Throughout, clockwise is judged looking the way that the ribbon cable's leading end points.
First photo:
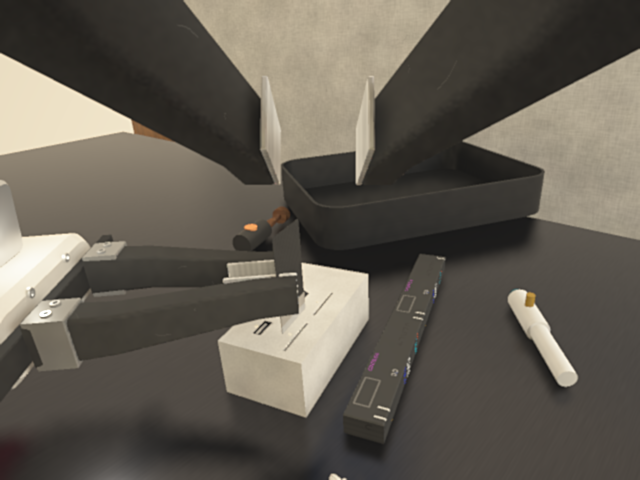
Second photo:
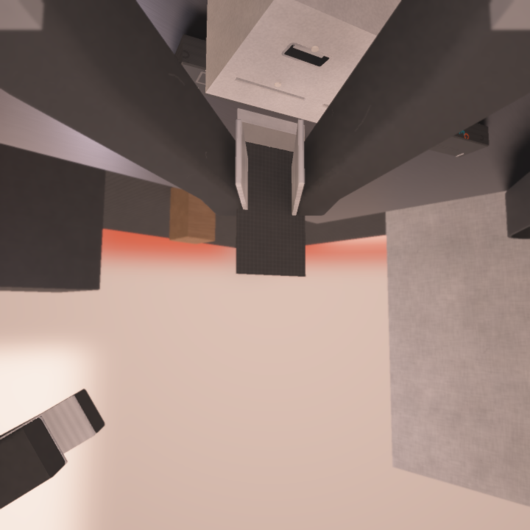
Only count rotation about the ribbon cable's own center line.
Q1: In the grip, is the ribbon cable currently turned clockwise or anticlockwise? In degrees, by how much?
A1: clockwise, 29°
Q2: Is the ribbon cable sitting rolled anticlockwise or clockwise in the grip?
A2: clockwise
